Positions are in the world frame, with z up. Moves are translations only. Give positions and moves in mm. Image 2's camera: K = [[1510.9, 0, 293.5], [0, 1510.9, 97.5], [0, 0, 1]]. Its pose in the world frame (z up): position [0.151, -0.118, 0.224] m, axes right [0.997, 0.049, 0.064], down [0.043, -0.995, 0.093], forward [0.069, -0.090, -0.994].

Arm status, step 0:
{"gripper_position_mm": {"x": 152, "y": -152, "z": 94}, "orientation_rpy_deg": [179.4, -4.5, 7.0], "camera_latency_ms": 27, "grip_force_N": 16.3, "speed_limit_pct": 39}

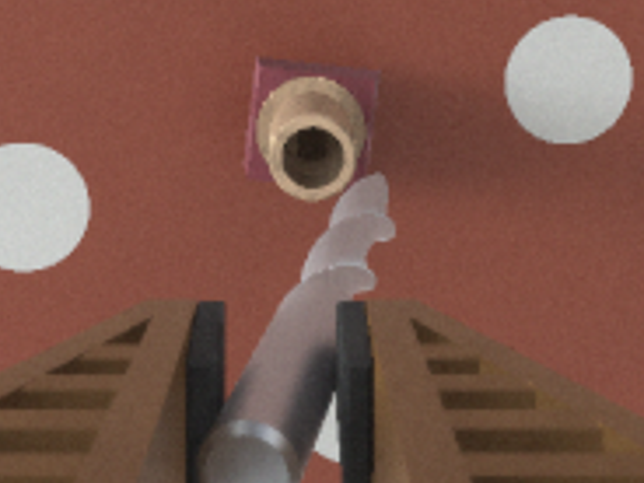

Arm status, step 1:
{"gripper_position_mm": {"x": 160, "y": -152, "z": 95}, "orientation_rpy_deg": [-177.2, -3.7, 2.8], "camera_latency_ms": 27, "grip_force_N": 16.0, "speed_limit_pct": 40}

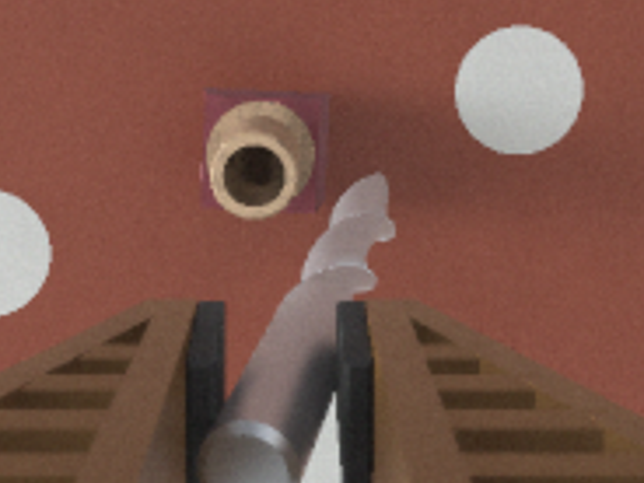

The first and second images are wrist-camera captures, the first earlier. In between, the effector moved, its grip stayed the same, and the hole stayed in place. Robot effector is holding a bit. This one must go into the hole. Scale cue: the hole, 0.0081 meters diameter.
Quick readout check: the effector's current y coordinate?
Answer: -152
